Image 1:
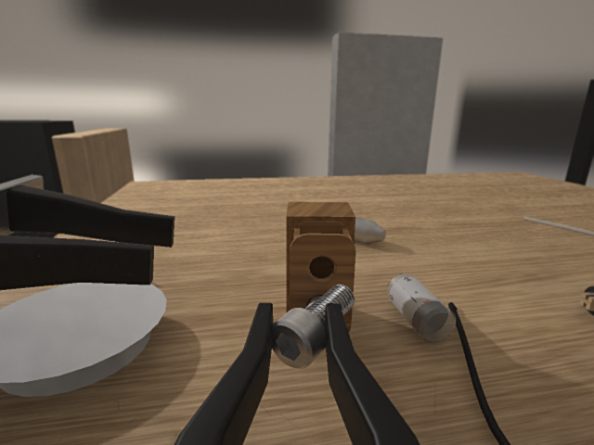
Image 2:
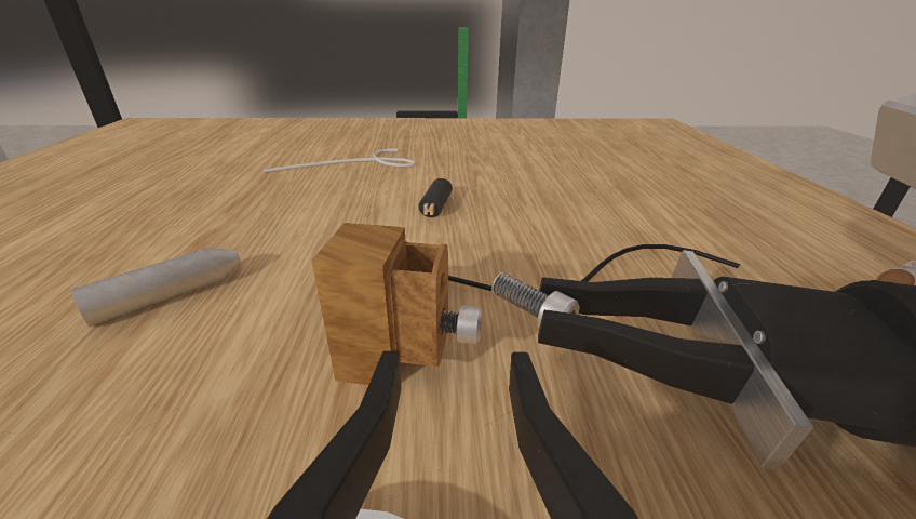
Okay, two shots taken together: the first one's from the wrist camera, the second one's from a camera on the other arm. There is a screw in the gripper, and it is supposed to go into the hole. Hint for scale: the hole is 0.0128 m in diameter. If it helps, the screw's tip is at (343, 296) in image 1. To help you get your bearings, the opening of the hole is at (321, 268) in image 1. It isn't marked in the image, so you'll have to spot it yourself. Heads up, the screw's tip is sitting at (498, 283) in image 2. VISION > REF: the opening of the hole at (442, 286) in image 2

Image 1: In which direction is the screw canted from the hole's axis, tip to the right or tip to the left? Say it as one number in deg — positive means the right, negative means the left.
34
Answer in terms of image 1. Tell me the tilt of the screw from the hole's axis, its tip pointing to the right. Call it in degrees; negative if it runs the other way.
34
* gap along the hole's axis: 26.9 mm
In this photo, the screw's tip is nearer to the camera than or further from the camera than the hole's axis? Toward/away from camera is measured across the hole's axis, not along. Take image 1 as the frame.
further
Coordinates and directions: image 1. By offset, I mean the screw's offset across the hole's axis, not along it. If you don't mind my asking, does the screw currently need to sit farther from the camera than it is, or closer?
closer
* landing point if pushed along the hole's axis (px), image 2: (445, 278)
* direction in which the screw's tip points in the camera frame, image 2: [-0.73, -0.38, 0.56]
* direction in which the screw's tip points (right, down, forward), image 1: [0.57, -0.28, 0.77]
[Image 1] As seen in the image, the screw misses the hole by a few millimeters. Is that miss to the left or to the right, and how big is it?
To the right, 7.5 mm
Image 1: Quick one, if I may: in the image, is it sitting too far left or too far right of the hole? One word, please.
right
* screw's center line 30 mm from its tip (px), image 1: (303, 332)
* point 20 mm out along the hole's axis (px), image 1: (324, 288)
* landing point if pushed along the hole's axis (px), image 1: (337, 269)
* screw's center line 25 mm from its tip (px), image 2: (541, 305)
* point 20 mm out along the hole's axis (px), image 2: (483, 290)
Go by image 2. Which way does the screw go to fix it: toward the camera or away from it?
Toward the camera, 6.4 mm.
